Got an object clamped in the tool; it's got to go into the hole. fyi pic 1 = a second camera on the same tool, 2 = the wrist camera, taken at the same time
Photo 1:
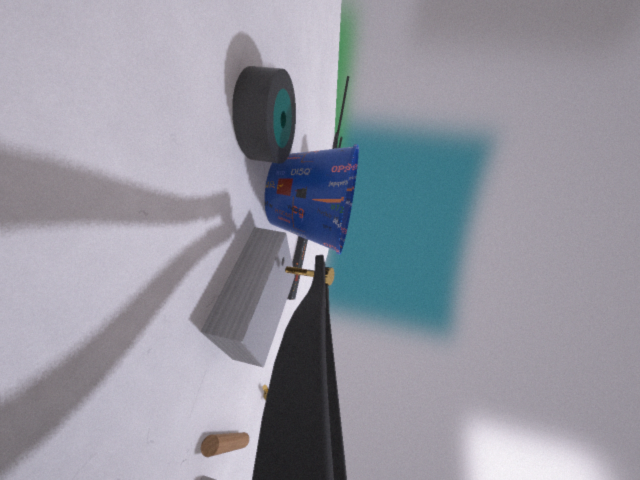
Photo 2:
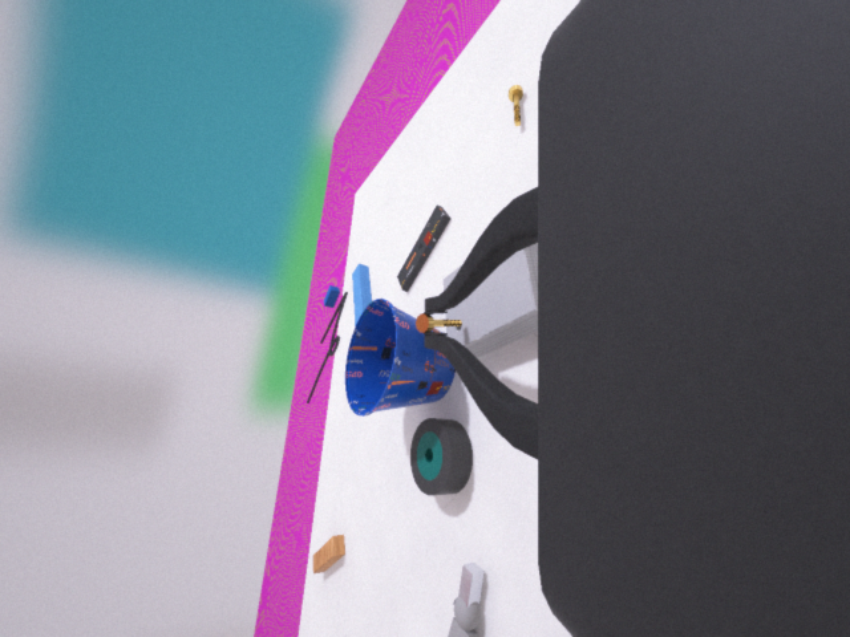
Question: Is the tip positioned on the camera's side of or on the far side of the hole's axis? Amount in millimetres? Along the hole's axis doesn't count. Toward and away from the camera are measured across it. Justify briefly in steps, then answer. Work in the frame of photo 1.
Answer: Photo 1: tip at [286, 269], hole at [283, 261]
Photo 2: tip at [459, 323], hole at [458, 326]
Let g be the gap along the axis, d the offset away from photo 1's camera, and s the offset downward in photo 1
s ≈ 4.4 mm
In photo 1 it looks 2.9 mm out along the axis: 0.96 g + 0.28 d = 2.9
In photo 2 it looks -1.8 mm across the axis (down is positive): -0.49 d - 0.87 s = -1.8
Solving: g = 4.2 mm, d = -4.1 mm
Answer: camera's side, 4.1 mm

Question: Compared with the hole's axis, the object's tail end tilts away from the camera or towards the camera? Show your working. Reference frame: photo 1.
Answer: If it were straight, the object would be seen about 75° from end-on
It's seen about 58° from end-on
Its tail end leans 75 - 58 = 17° towards the camera, so its tip points away from the camera
Answer: towards

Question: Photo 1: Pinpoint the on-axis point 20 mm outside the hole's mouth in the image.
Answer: [315, 267]

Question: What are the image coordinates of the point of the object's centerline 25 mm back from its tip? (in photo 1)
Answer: [325, 275]

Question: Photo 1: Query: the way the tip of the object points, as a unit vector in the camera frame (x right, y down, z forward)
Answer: [-0.90, -0.09, 0.42]

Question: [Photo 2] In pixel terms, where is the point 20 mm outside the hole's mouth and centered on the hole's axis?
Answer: [429, 318]

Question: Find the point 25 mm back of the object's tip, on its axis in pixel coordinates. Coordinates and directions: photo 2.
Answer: [426, 323]

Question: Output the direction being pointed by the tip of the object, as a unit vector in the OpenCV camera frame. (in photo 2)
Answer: [0.71, 0.00, 0.70]

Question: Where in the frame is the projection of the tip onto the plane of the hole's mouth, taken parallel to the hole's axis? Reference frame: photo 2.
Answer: [465, 324]

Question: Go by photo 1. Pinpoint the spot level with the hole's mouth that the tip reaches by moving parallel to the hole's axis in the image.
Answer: [279, 268]

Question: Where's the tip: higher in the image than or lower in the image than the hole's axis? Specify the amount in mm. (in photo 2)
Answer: higher, 1.8 mm

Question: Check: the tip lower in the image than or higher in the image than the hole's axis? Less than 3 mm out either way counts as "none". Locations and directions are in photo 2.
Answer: none

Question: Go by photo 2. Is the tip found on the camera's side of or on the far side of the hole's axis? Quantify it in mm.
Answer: camera's side, 5.8 mm

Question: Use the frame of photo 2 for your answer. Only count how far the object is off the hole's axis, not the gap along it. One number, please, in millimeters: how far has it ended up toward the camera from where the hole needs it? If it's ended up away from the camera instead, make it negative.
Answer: +5.8 mm
